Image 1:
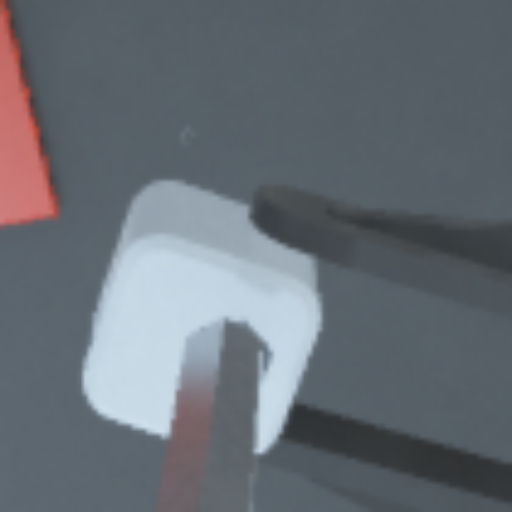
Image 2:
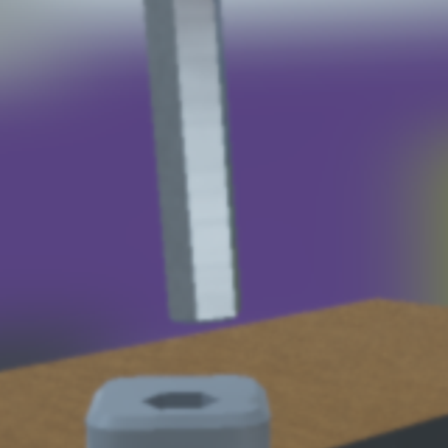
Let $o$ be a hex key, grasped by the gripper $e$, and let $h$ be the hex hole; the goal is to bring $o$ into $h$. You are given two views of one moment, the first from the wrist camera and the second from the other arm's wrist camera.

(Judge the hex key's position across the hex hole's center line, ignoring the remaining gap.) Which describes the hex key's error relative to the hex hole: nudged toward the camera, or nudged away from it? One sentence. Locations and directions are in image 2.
It's nudged away from the camera.

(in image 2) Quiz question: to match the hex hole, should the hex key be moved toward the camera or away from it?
Toward it

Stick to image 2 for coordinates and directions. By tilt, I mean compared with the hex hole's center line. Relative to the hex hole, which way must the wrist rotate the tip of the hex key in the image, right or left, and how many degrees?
Left, 2.8 degrees

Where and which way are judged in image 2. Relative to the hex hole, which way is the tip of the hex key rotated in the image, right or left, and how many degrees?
Right, 2.8 degrees

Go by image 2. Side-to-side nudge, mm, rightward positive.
-3 mm

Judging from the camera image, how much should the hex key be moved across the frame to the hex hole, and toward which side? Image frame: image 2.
3 mm toward the left

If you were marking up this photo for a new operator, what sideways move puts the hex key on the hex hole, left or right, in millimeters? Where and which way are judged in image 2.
Left, 3 mm
